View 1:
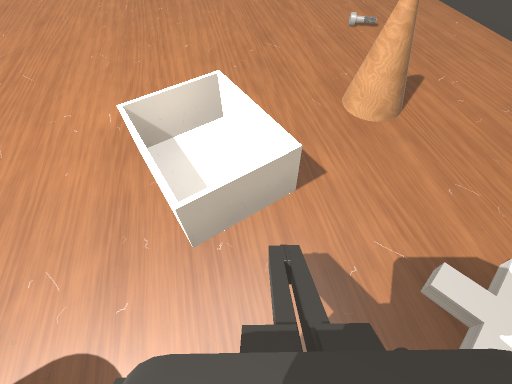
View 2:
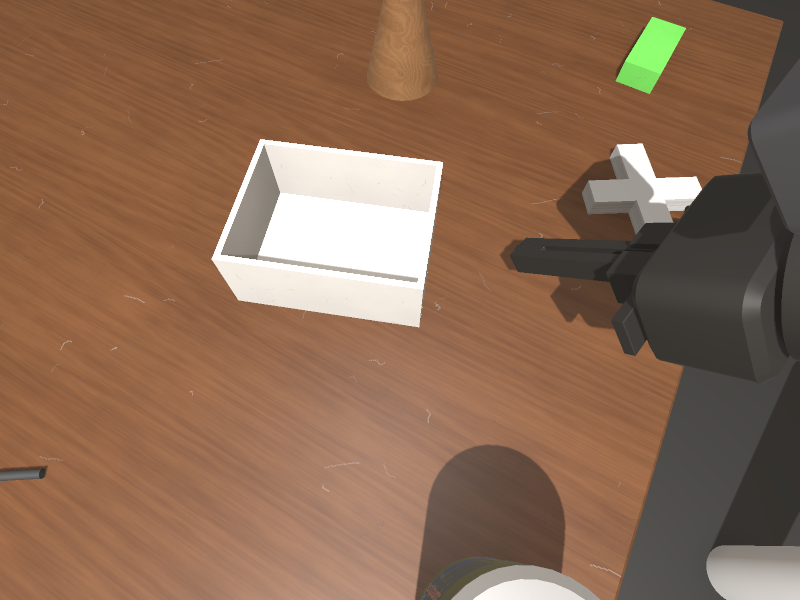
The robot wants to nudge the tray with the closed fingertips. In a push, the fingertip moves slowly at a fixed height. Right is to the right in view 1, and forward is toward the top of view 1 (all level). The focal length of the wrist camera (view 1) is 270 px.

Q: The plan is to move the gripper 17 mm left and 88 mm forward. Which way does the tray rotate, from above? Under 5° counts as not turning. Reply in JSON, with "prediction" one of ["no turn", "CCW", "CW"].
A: {"prediction": "CCW"}
